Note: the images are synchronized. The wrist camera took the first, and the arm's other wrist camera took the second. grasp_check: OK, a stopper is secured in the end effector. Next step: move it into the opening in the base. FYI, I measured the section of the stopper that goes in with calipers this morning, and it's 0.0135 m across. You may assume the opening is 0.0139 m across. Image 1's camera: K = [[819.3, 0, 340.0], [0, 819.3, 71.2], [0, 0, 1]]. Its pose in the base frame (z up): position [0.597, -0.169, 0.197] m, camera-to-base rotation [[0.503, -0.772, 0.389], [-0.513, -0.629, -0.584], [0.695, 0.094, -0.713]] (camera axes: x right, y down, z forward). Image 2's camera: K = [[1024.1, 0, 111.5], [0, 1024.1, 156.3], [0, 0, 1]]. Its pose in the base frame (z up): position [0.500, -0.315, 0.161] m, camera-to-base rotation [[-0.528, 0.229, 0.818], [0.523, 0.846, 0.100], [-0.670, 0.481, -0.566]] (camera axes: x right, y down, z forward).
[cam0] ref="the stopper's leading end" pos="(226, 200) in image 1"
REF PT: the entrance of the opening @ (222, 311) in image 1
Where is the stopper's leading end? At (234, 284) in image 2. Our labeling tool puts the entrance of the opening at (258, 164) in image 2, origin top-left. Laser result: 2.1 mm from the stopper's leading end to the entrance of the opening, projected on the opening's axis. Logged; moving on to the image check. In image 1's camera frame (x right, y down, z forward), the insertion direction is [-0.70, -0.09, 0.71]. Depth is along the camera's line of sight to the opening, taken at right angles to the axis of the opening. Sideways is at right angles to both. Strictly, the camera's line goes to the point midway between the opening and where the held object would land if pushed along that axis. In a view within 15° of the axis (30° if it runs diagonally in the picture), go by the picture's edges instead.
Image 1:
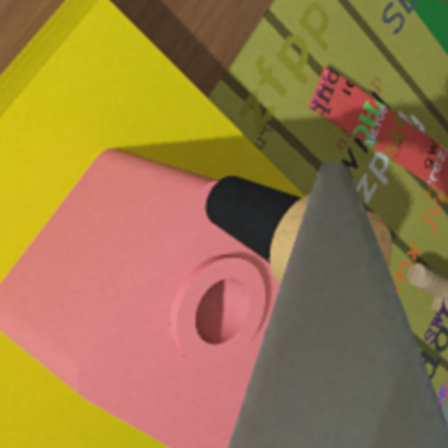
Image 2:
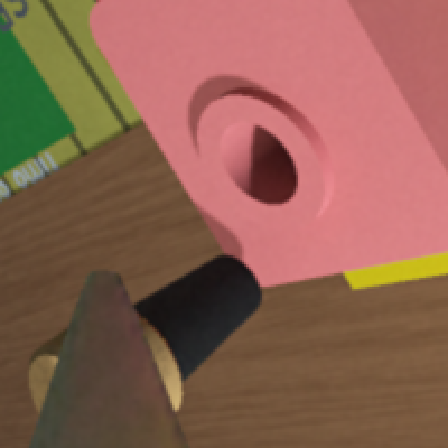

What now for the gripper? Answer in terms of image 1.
Tilt the stopper's rear end 5° up in the image and 4° towards the camera, pivoting on its leading end. Move the stopper 20.6 mm down in the image and 12.9 mm away from the camera. Then guide it straight in.
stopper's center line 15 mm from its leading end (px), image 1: (275, 224)
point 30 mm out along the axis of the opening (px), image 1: (320, 361)
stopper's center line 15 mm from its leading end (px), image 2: (174, 329)
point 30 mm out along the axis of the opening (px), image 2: (122, 276)
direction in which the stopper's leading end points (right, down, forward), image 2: [0.68, -0.38, 0.62]
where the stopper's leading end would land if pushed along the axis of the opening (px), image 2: (242, 277)
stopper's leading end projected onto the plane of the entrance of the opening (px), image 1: (220, 198)
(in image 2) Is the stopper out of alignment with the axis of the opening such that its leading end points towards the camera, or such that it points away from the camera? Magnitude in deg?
away, 5°
